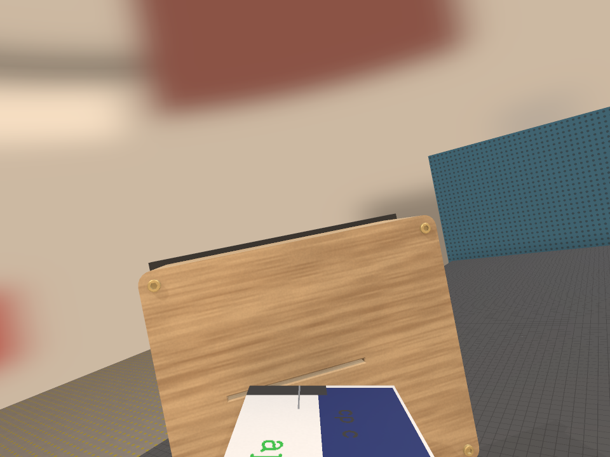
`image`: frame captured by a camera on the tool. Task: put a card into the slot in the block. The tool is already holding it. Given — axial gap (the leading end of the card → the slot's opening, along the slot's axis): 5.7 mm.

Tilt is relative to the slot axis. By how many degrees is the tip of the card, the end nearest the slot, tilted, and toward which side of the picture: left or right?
12.0° to the right

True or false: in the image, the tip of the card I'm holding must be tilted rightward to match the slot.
False

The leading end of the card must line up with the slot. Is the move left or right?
Left

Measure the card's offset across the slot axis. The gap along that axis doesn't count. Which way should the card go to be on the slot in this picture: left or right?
left

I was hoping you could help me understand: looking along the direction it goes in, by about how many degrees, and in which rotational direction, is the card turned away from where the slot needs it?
11.2° clockwise

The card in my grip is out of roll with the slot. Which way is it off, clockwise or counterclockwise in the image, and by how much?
Clockwise, by 11.2°.

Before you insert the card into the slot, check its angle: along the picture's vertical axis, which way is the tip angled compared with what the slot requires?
Up

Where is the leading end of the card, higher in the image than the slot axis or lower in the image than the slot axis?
Lower

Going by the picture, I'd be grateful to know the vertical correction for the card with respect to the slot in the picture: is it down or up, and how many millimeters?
Up, 1 mm

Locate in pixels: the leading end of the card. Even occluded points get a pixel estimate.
(321, 386)

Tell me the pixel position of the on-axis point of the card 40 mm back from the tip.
(327, 446)

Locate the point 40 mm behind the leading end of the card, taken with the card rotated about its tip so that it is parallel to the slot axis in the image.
(358, 439)

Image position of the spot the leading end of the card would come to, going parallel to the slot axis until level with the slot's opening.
(318, 381)
